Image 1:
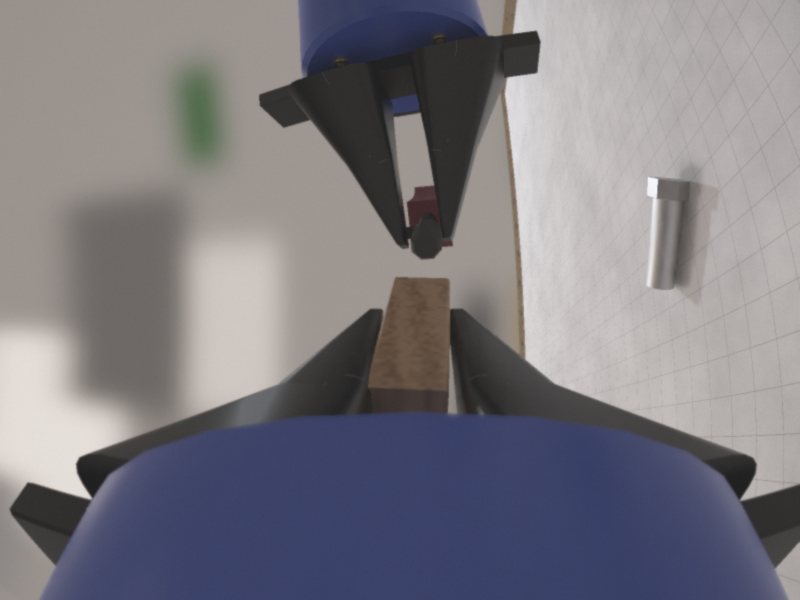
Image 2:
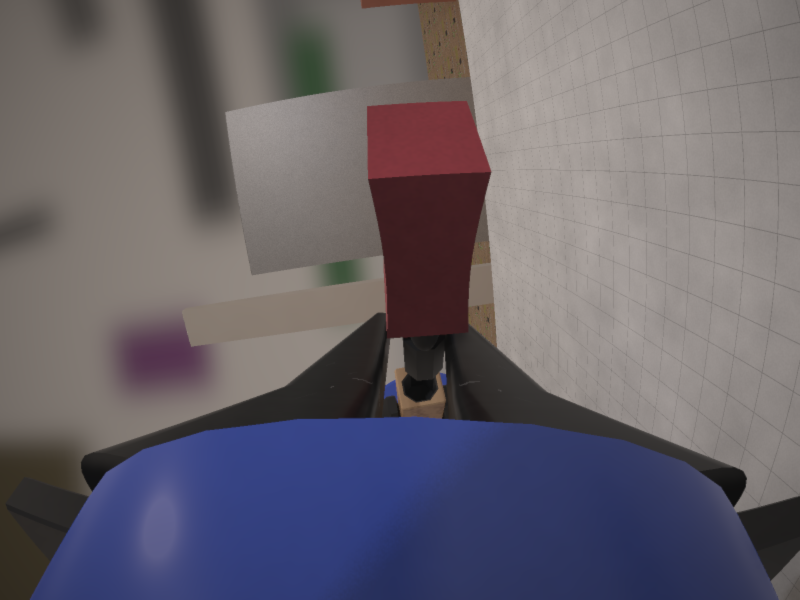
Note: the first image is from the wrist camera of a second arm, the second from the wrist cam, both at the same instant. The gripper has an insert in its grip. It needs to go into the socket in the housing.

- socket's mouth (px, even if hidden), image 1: [421, 302]
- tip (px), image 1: [425, 246]
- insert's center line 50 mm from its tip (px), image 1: [432, 212]
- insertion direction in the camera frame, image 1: [-0.10, 0.47, -0.88]
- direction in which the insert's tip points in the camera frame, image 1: [-0.11, 0.38, -0.92]
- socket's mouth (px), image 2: [419, 385]
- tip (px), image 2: [423, 367]
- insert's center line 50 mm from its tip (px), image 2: [423, 214]
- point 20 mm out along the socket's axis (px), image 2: [420, 359]
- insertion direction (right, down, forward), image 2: [0.03, 0.50, 0.86]
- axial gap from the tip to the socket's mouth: 25.1 mm
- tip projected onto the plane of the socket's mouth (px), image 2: [421, 399]
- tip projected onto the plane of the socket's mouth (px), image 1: [420, 285]

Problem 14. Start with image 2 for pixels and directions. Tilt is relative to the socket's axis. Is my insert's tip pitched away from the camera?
No.

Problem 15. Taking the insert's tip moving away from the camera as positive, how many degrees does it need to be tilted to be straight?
5.4°

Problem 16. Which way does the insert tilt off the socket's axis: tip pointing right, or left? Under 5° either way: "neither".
neither

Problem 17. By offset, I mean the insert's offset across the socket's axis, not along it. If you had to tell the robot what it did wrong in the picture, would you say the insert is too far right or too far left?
I'd say it's too far right.

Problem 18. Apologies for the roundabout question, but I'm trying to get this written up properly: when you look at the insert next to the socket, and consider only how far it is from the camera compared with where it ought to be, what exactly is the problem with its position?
It's too close to the camera
